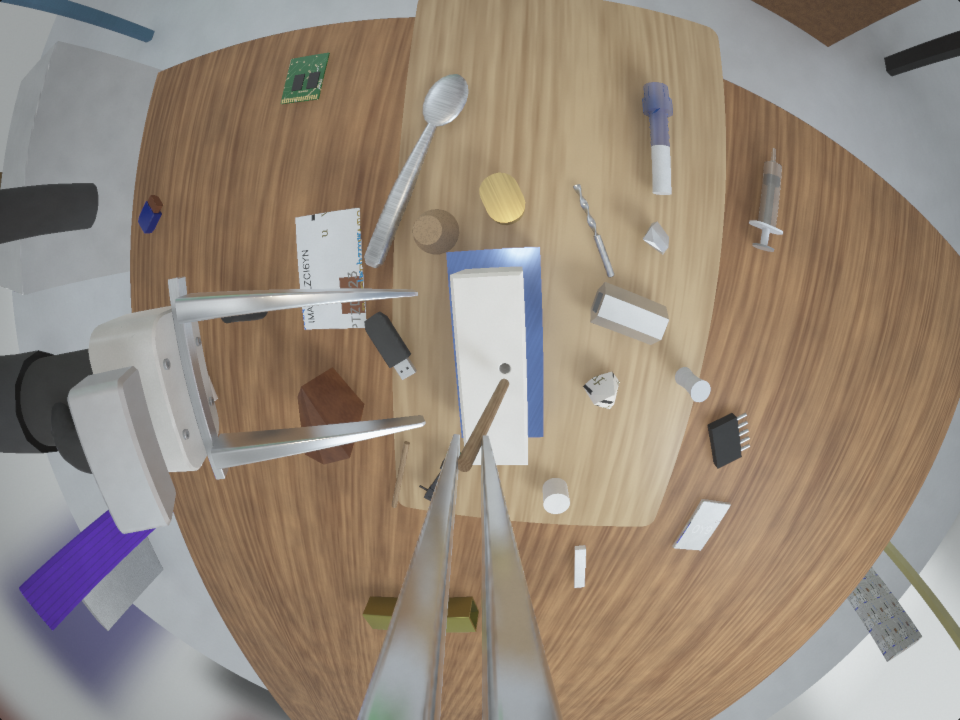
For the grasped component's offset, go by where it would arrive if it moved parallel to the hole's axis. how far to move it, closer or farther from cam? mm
closer, 5.0 mm

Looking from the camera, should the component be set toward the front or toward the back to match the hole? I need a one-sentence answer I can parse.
It should be set toward the front.

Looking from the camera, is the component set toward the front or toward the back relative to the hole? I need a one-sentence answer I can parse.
It is set toward the back.

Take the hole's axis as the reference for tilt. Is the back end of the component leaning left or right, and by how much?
Left, 7°

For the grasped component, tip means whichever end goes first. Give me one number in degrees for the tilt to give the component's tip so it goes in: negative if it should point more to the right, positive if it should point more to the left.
+7°

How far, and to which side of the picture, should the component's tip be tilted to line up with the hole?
7° to the left
